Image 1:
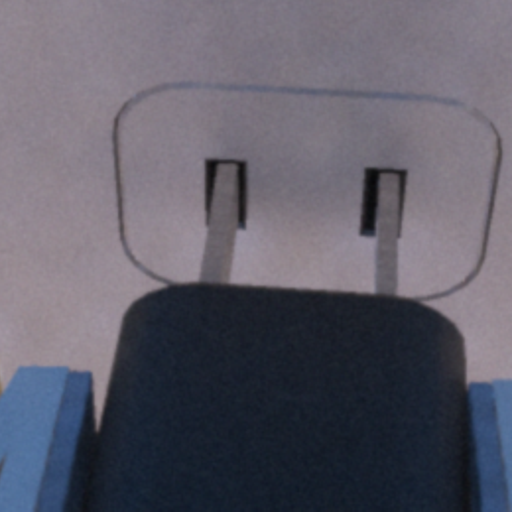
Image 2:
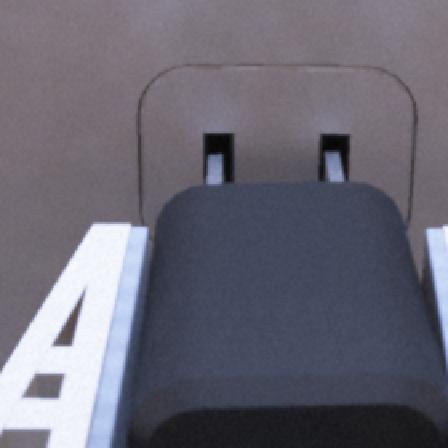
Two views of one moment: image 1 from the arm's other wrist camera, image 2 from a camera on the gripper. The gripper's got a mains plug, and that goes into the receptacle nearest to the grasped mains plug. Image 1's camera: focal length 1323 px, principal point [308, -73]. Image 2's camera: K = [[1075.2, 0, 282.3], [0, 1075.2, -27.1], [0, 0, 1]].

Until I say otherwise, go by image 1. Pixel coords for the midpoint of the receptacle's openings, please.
[304, 199]
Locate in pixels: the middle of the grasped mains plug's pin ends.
[308, 192]
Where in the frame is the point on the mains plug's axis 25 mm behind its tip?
[282, 482]
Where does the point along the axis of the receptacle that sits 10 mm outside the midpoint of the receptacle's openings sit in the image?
[298, 300]
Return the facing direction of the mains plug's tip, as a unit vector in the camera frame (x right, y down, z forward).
[0.07, -0.59, 0.80]
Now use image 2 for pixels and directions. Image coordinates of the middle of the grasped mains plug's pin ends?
[273, 177]
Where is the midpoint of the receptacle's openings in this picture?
[276, 166]
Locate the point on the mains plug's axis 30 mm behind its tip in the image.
[285, 355]
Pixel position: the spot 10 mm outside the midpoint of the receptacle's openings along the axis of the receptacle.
[277, 215]
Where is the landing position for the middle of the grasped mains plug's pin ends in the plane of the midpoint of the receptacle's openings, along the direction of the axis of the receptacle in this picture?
[273, 176]
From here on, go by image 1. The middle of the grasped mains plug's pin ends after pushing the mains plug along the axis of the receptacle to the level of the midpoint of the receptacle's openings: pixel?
[308, 189]
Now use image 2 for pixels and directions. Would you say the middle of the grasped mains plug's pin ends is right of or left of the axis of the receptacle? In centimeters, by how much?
0.0 cm
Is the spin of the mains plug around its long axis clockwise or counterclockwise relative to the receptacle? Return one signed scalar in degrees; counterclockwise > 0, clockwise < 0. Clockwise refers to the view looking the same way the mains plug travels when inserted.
1
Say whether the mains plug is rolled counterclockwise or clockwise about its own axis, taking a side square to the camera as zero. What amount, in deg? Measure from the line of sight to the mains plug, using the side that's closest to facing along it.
Clockwise, 3°
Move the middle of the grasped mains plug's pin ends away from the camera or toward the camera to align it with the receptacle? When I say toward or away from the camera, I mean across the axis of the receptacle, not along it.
Toward
